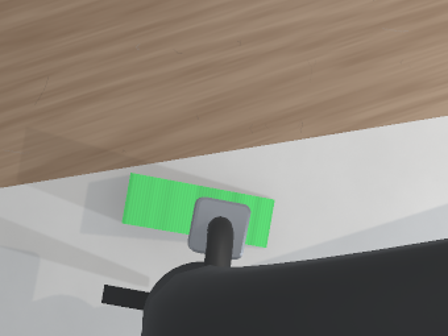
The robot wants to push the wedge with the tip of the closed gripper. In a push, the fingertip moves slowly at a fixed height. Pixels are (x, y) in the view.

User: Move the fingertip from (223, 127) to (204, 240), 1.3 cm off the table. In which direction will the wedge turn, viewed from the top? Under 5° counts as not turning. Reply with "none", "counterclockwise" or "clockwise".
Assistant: clockwise

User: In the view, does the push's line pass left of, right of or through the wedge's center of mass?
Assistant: Right of it

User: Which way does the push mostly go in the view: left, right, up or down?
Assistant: down
